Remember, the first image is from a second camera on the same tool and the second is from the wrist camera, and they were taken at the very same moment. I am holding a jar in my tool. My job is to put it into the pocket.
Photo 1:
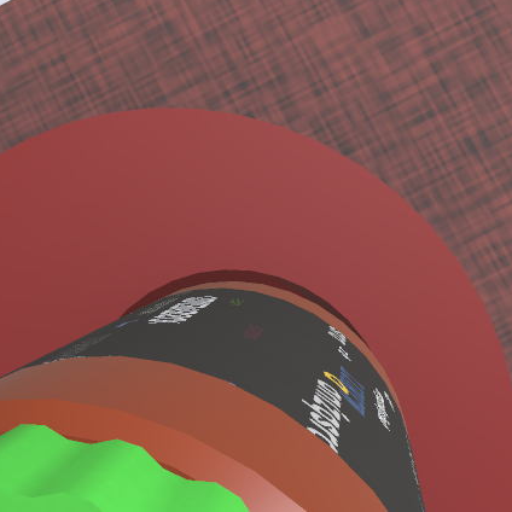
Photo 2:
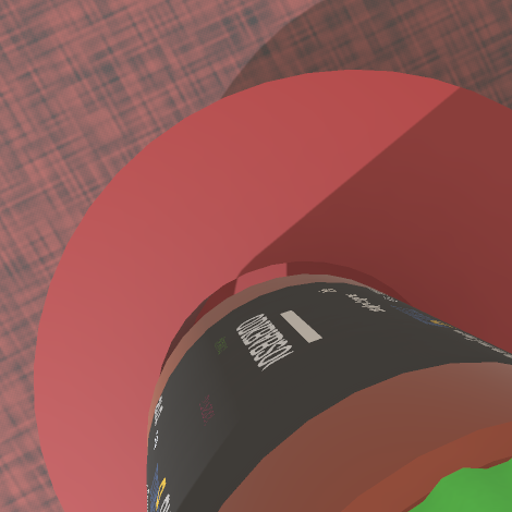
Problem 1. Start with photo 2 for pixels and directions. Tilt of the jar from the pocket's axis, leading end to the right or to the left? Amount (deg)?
14 degrees left

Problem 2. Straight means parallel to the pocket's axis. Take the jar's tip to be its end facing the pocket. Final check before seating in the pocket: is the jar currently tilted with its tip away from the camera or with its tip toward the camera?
It is tilted with its tip 6° away from the camera.

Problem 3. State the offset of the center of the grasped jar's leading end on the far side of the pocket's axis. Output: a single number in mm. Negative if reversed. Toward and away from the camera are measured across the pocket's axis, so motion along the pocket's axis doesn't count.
-0.2

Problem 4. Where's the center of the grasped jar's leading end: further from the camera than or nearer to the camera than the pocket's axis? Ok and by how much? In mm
0.2 mm nearer
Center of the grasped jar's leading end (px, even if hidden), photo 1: [238, 437]
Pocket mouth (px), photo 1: [233, 425]
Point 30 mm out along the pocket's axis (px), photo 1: [256, 465]
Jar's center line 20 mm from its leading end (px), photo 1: [223, 467]
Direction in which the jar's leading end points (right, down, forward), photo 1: [0.34, 0.02, 0.94]
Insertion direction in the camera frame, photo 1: [0.08, 0.06, 0.99]
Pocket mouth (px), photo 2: [306, 402]
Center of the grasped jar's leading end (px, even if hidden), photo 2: [303, 415]
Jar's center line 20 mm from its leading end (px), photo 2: [323, 445]
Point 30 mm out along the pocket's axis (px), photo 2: [293, 454]
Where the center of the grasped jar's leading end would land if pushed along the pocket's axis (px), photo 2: [307, 401]
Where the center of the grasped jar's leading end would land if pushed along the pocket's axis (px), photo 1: [232, 426]

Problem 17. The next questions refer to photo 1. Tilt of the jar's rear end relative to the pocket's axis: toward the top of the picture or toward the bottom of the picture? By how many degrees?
2 degrees down
